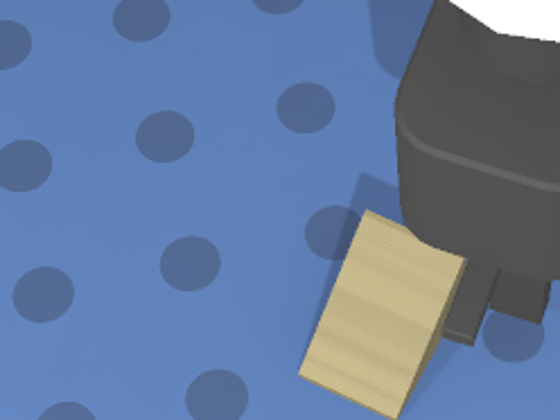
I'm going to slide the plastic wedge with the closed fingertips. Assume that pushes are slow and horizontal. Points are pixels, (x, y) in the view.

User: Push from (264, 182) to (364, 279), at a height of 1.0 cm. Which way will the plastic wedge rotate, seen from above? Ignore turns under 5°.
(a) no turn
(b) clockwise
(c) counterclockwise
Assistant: a
